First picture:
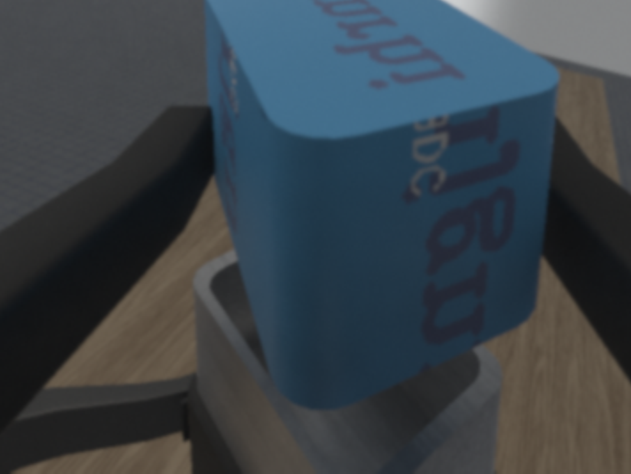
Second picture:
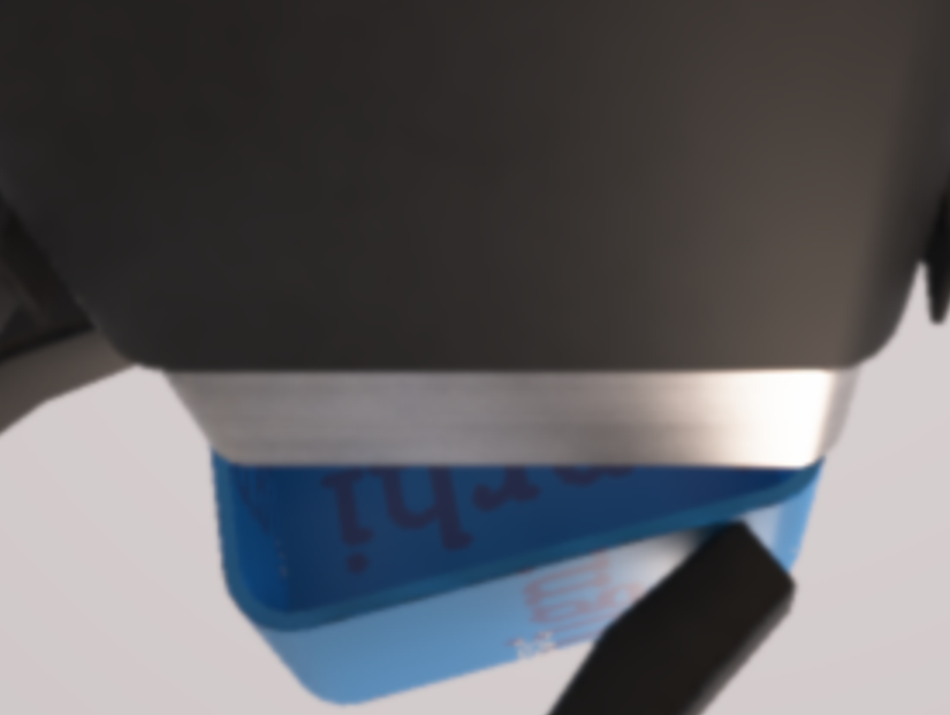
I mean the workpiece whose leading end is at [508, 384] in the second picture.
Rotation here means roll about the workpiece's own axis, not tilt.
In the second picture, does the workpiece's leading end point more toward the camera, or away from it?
Toward

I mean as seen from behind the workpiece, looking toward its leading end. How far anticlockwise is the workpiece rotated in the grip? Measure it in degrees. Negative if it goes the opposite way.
25
